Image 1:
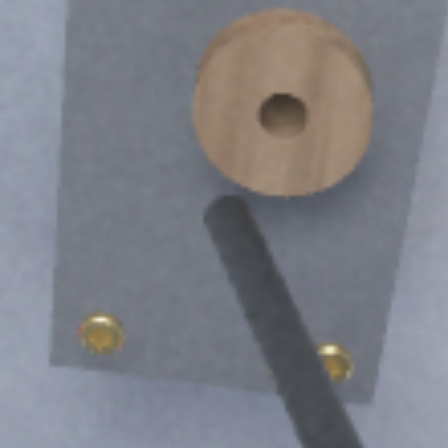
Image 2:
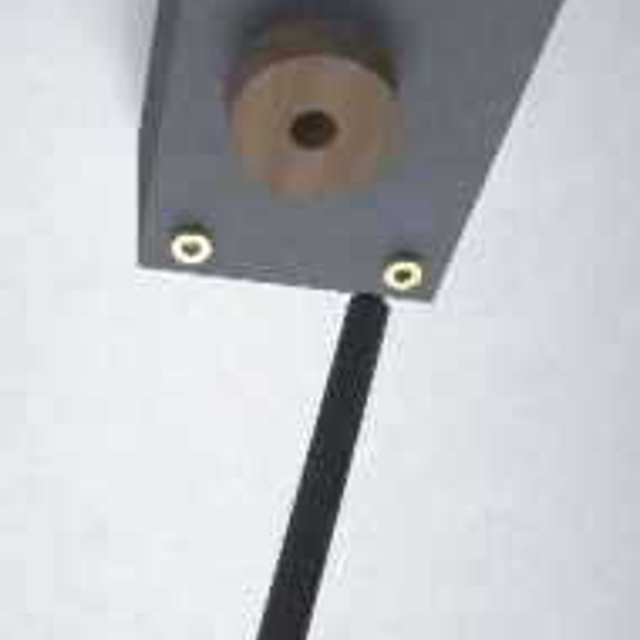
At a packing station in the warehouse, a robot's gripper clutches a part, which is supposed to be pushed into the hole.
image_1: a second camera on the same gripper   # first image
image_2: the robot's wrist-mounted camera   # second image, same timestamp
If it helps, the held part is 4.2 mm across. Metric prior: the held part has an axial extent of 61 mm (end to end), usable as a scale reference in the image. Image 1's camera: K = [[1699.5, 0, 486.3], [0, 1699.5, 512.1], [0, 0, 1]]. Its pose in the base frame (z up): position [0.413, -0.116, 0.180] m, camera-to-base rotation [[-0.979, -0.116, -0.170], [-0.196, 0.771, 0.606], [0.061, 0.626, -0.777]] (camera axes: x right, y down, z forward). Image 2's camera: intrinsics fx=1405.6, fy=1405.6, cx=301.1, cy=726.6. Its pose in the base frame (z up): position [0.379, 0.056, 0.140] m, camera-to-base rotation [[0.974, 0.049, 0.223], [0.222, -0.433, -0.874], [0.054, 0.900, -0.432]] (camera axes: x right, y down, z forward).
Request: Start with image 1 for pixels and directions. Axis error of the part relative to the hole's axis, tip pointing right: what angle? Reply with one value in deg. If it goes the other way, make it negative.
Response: -16

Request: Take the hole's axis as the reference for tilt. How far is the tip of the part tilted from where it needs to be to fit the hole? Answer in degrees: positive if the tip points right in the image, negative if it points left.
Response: -16°

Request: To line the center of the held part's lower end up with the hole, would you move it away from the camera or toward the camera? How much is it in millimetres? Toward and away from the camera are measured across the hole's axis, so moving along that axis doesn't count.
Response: away, 1 mm

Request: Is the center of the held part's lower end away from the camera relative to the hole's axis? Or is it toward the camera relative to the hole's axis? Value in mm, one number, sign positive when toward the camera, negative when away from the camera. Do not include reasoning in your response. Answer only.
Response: 1

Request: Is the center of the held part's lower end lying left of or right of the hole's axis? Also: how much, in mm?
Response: left, 4 mm

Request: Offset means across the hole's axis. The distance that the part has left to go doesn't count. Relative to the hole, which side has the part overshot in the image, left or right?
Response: Left

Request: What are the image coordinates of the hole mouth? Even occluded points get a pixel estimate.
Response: (283, 116)

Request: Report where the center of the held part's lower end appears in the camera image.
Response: (226, 213)

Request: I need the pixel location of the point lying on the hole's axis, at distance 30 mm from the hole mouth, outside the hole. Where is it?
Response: (271, 274)

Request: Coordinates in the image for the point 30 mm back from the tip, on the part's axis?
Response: (313, 404)

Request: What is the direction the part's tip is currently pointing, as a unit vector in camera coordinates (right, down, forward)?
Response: [-0.33, -0.60, 0.73]

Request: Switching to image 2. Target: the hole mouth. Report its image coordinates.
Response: (313, 130)

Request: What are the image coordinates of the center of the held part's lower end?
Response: (370, 303)

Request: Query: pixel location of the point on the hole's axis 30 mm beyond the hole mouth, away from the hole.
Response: (332, 366)

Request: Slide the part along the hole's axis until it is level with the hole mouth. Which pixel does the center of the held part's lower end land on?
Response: (354, 140)

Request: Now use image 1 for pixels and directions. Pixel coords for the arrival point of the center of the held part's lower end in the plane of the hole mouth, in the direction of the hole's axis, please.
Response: (239, 105)
